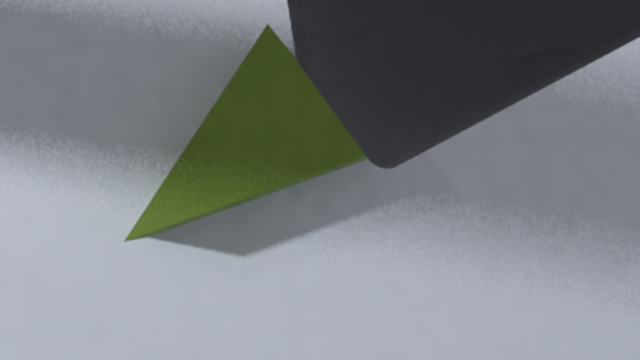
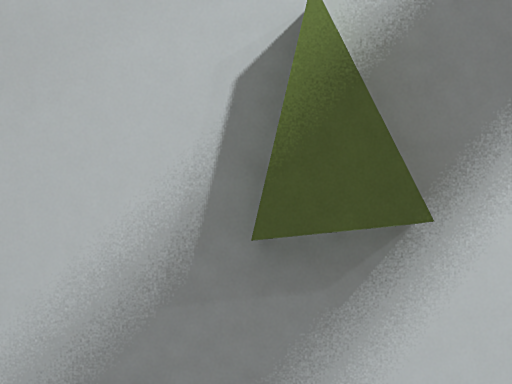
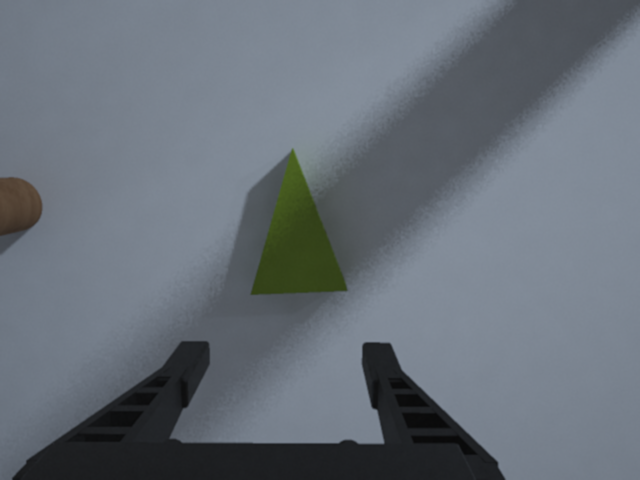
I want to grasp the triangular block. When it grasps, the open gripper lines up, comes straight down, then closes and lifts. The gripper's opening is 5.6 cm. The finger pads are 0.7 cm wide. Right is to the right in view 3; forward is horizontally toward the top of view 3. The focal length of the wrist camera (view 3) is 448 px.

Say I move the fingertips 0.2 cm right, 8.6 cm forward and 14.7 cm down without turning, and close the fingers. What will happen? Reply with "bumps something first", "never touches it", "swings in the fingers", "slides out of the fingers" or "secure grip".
never touches it

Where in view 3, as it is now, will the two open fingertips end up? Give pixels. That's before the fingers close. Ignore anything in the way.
(259, 135) and (343, 136)

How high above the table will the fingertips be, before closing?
1.2 cm

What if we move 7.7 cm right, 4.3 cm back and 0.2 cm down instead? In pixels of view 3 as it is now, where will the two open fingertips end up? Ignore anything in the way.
(414, 454) and (556, 455)

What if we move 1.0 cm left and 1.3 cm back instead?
(185, 385) and (335, 386)
